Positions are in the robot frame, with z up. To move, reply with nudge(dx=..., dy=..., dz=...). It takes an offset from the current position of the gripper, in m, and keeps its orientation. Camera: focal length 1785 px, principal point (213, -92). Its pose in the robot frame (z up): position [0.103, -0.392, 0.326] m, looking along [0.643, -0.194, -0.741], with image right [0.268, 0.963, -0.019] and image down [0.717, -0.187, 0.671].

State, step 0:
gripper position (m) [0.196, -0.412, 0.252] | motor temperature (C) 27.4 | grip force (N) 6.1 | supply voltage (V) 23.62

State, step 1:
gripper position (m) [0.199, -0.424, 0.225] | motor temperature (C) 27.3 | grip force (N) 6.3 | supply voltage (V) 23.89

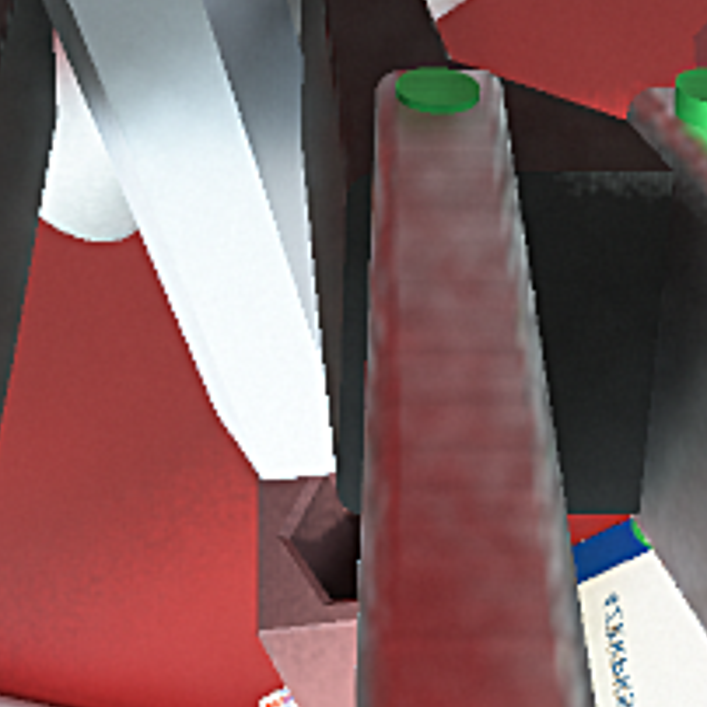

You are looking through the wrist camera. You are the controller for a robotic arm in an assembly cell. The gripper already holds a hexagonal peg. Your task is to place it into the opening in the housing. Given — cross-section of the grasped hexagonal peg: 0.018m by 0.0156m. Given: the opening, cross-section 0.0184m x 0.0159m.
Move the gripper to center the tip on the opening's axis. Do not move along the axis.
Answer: nudge(dx=0.000, dy=0.000, dz=-0.003)
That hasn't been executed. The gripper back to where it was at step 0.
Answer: nudge(dx=-0.003, dy=0.012, dz=0.027)
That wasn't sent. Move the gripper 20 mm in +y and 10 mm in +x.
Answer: nudge(dx=0.010, dy=0.020, dz=0.000)
